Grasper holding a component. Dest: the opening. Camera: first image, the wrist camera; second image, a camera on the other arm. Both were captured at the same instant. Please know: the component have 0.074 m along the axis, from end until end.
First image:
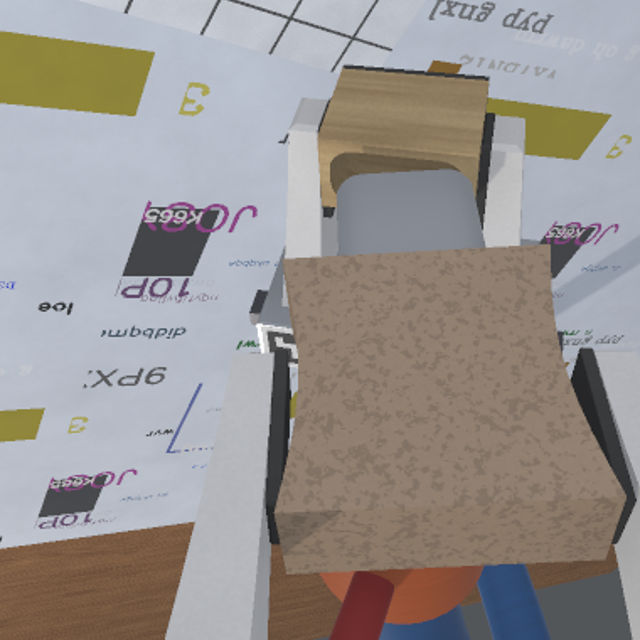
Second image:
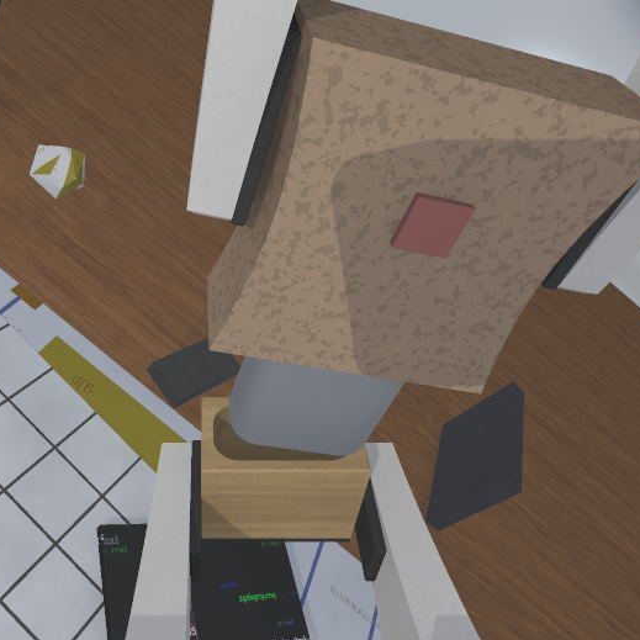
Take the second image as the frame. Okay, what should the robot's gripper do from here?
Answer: Swing the component's rear end 13 degrees left and 4 degrees toward the camera, pivoting on its tip. Shift the component 2 mm left. Then guide it straight in.
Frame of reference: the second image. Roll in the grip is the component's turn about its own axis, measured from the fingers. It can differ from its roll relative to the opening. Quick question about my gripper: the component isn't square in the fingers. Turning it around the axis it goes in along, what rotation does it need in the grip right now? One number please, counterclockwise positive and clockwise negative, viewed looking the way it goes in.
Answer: -3°
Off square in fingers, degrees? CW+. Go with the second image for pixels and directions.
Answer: -3°
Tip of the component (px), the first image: (403,195)
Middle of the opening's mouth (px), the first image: (396,182)
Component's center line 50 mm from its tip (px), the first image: (429,397)
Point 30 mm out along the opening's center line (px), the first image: (371,288)
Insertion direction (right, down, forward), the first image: [0.21, -0.66, 0.72]
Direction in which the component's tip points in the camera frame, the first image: [-0.02, -0.66, 0.75]
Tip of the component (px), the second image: (294,423)
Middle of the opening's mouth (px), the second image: (282,431)
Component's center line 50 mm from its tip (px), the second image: (400,218)
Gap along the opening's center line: 3 mm
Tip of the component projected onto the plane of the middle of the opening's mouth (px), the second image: (292,433)
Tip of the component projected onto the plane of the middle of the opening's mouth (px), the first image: (406,185)
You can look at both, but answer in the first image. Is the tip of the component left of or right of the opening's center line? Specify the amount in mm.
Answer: Right, 2 mm
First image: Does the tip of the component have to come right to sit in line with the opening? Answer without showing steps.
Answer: No
